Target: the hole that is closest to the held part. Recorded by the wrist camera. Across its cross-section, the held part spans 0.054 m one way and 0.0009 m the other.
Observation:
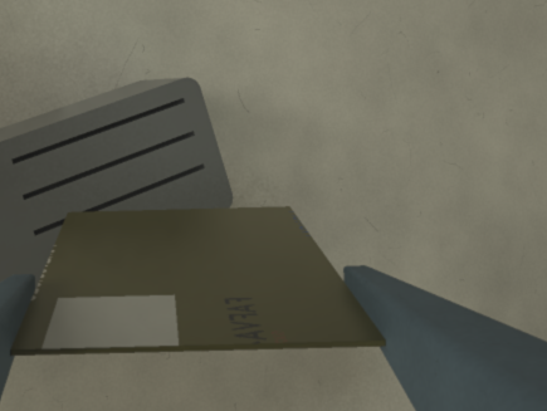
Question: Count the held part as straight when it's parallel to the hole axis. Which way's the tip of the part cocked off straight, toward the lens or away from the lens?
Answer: Away
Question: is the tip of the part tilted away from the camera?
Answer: yes
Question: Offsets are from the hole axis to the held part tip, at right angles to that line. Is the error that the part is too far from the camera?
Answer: No
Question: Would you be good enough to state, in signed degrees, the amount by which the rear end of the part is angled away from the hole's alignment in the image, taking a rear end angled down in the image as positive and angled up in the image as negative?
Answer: +12°
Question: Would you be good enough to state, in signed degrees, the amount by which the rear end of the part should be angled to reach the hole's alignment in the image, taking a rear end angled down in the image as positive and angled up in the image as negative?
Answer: -12°
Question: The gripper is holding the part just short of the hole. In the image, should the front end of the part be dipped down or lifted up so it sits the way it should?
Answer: down
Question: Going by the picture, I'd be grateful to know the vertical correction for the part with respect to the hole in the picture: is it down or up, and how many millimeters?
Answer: Down, 1.0 mm
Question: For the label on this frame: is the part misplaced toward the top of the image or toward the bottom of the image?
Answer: Top
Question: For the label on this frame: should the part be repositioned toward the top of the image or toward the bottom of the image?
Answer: Bottom
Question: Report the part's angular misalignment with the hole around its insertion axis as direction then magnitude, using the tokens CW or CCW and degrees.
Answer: CW 15
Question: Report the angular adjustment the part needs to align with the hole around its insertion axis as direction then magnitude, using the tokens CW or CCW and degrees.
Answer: CCW 15
